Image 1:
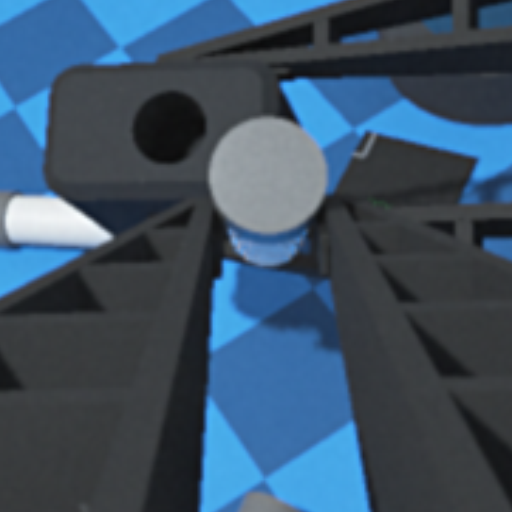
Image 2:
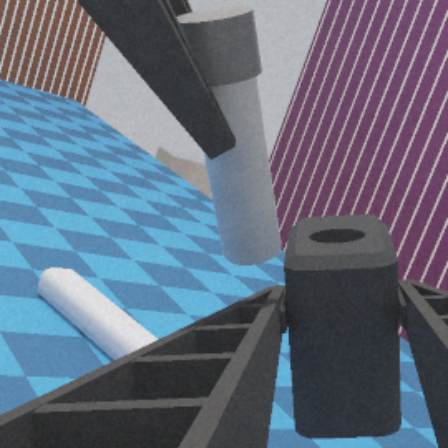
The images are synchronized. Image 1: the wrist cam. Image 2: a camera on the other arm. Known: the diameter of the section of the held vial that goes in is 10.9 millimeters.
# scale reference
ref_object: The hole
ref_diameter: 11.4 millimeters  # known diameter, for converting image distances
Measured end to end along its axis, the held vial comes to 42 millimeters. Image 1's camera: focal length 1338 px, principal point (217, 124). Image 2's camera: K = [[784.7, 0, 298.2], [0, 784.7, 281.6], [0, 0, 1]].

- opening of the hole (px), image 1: (169, 127)
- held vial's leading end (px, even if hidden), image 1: (267, 228)
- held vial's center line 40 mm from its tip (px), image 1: (268, 178)
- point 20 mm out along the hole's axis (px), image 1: (134, 86)
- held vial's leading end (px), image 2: (252, 253)
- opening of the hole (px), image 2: (337, 235)
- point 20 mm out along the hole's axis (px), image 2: (332, 135)
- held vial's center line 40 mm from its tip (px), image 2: (215, 29)
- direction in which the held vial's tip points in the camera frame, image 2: [0.12, 0.88, 0.46]
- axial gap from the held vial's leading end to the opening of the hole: 1.5 mm
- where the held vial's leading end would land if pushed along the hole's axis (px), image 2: (253, 261)
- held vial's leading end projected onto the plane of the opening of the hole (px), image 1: (269, 230)
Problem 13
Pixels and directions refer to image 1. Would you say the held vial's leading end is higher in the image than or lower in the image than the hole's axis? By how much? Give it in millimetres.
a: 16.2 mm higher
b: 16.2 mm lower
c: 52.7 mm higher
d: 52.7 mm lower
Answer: b
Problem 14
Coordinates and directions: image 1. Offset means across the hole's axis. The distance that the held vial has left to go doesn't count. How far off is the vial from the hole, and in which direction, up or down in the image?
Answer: 16.2 mm down
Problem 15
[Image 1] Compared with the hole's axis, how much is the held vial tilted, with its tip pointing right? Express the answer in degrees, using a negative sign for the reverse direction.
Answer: -10
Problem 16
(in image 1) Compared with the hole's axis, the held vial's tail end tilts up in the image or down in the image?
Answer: down
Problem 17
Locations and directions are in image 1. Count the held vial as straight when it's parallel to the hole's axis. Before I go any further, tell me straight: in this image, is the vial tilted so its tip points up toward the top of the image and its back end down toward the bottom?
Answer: Yes
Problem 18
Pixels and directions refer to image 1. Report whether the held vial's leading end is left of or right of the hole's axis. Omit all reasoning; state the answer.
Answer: right
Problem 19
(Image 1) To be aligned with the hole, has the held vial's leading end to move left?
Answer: yes
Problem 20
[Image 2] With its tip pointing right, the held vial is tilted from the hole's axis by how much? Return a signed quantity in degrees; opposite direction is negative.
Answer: 4
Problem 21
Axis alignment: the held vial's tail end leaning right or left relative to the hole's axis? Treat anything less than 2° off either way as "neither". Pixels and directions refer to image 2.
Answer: left
